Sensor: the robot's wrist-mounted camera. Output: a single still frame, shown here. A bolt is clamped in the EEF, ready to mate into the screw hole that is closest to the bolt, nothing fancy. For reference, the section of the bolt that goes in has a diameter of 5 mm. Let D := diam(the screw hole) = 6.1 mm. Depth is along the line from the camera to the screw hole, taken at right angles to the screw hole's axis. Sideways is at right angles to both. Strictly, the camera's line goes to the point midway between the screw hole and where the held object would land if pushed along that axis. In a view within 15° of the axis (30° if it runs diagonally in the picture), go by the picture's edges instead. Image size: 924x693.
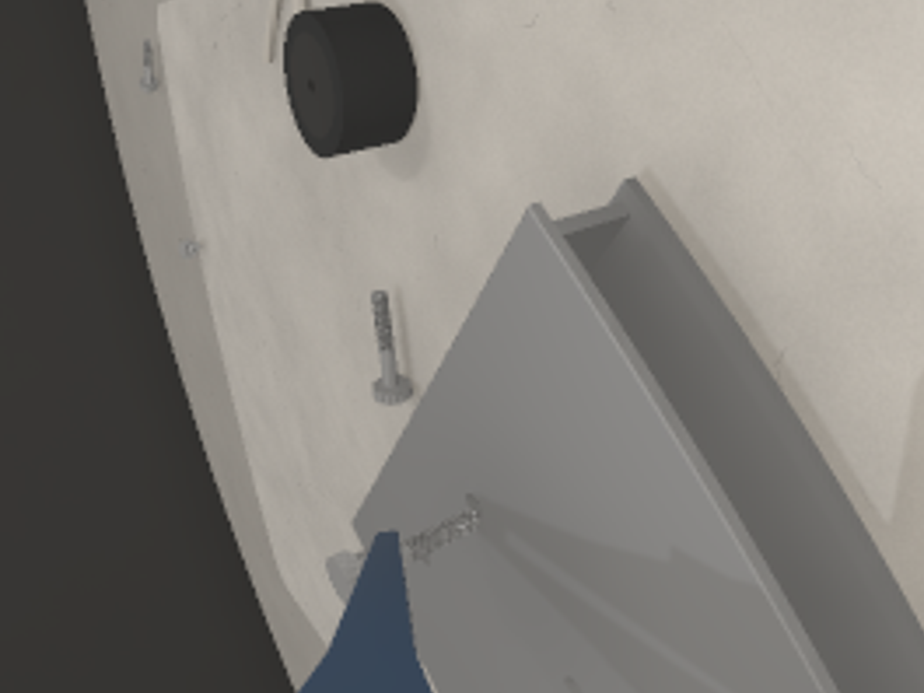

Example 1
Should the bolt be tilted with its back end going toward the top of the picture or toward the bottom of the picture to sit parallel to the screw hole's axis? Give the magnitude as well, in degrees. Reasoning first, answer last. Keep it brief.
Tip at [472, 519]
30 mm back along its center line: [356, 576]
If it were straight, that would be at [351, 572]
The difference has a component of 4.8 px toward the bottom of the picture
At about 4.79 px/mm, that's 4.8 / 4.79 = 1.0 mm
Its back end leans asin(1.0 / 30) = 2° that way, so its tip points toward the top of the picture
Answer: up, 2 degrees
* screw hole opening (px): [473, 505]
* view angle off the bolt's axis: 63 degrees
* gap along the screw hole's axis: 0.7 mm
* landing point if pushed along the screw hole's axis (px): [475, 517]
